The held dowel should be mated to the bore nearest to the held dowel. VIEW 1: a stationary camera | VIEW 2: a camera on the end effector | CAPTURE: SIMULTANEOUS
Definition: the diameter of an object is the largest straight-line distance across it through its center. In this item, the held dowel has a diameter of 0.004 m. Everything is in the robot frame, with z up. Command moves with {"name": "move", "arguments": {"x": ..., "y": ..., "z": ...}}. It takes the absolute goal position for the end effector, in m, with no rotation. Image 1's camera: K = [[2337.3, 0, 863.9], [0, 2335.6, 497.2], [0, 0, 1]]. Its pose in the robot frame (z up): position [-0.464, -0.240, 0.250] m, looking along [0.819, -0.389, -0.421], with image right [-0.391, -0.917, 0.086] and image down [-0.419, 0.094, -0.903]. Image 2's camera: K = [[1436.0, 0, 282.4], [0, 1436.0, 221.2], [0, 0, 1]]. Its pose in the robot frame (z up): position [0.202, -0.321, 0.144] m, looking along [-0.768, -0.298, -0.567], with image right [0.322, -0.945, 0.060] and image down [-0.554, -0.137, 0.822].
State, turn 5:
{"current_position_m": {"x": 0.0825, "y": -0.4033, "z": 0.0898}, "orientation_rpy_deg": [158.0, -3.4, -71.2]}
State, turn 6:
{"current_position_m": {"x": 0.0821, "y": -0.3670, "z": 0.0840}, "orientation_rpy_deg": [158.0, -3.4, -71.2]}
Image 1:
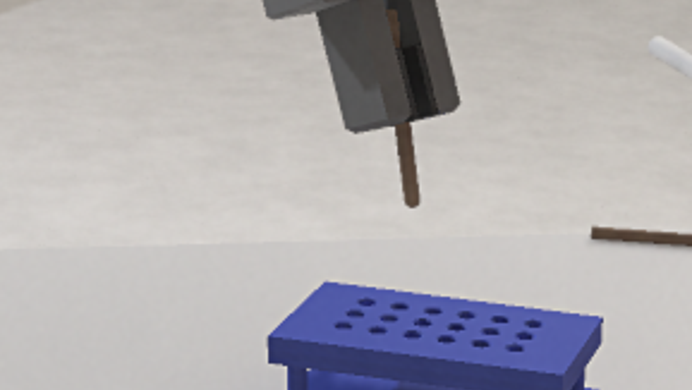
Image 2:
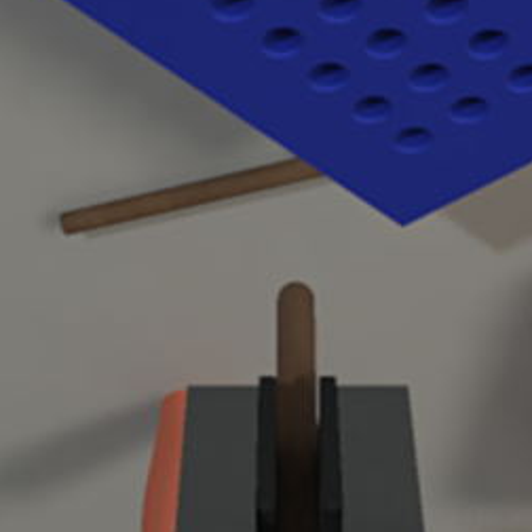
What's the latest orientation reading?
[158.0, -3.4, -71.2]
